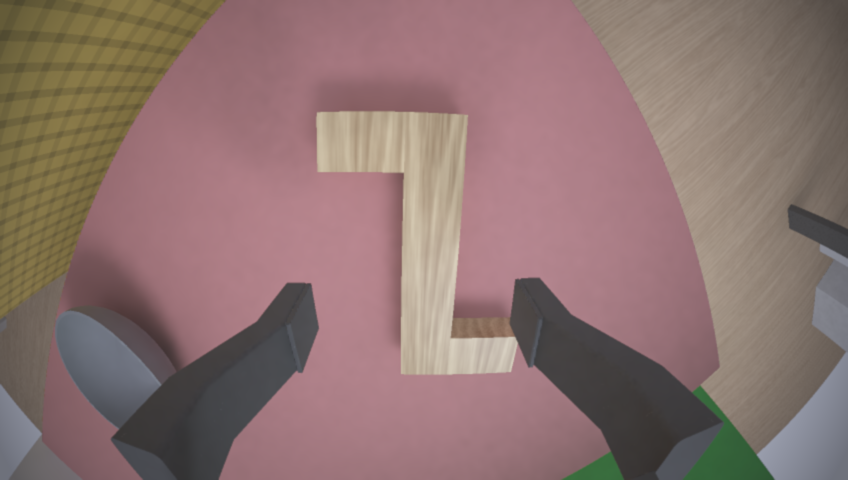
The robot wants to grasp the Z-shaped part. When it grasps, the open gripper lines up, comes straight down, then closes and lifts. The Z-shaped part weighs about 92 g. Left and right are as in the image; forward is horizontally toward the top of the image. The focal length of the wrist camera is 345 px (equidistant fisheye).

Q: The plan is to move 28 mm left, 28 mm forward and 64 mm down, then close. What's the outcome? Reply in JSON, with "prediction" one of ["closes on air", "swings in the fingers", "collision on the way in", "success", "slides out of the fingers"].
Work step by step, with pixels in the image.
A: Open fingertips: (289, 199) and (431, 194)
Their height above the table: 7 mm
Way in: a finger hits the Z-shaped part at (436, 181).
Answer: {"prediction": "collision on the way in"}

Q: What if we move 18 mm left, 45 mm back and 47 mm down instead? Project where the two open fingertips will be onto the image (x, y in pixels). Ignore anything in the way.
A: (315, 329) and (450, 328)

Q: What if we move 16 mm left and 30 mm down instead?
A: (299, 273) and (462, 270)

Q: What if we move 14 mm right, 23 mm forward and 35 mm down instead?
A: (358, 222) and (525, 219)

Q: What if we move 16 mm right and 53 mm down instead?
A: (368, 254) and (514, 251)
